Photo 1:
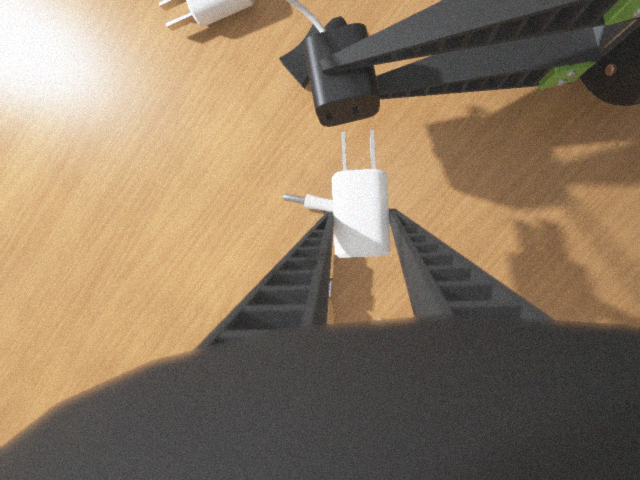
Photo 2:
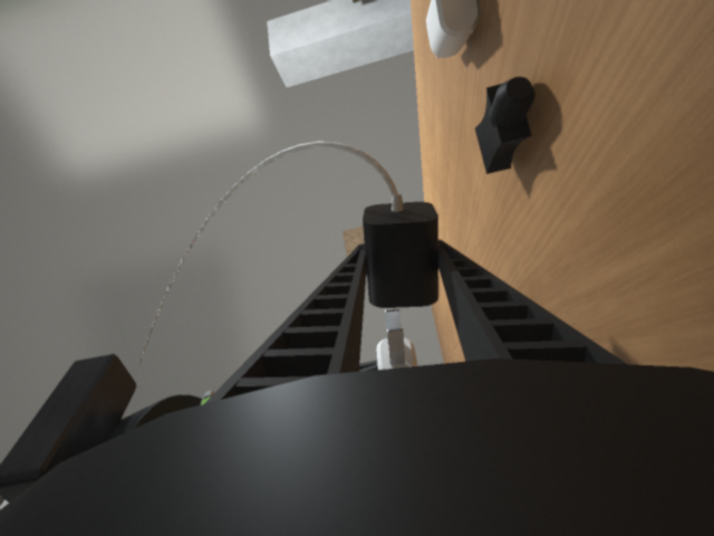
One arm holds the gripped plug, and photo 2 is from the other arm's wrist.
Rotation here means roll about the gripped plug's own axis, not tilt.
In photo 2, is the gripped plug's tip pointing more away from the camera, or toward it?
toward

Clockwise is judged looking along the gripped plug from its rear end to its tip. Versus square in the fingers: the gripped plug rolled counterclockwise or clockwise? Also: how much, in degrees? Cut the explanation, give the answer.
0°
